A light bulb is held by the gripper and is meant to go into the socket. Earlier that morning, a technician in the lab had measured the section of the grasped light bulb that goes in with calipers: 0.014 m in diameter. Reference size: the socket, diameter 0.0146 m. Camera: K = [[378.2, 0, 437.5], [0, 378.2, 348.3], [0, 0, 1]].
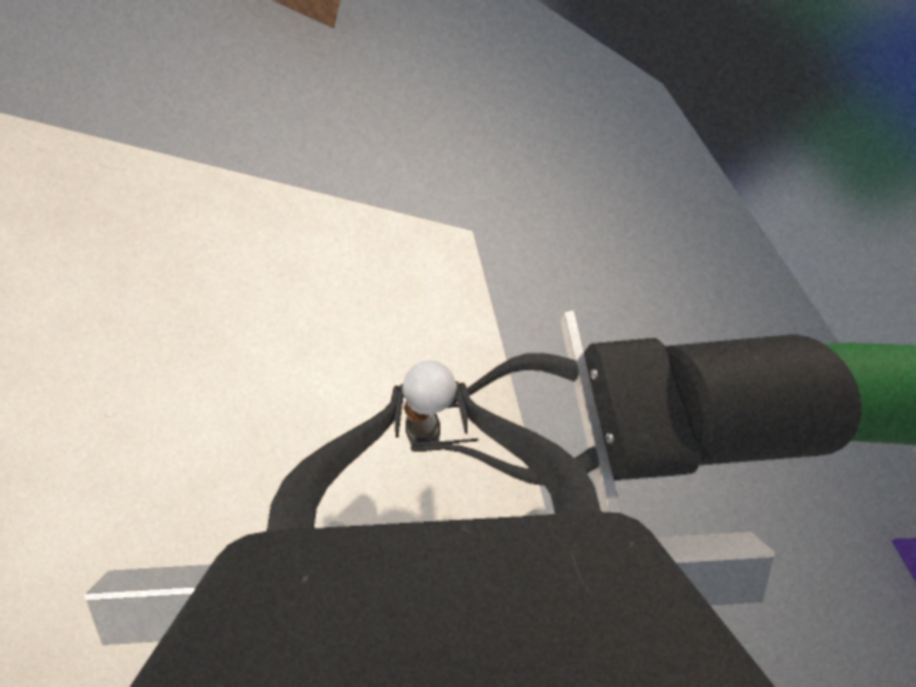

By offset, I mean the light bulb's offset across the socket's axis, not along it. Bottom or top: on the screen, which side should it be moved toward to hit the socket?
bottom

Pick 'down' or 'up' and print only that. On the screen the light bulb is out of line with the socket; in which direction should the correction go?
down

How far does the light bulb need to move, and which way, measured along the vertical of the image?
2.5 mm toward the bottom

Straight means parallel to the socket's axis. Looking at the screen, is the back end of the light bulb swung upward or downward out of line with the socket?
upward

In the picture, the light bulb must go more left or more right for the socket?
More right

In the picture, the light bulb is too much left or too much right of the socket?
Too much left

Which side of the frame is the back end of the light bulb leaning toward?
Right

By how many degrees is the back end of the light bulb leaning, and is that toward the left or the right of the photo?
13°, toward the right.

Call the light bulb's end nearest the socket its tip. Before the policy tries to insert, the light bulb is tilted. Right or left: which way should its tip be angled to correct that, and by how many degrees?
Right, 13 degrees
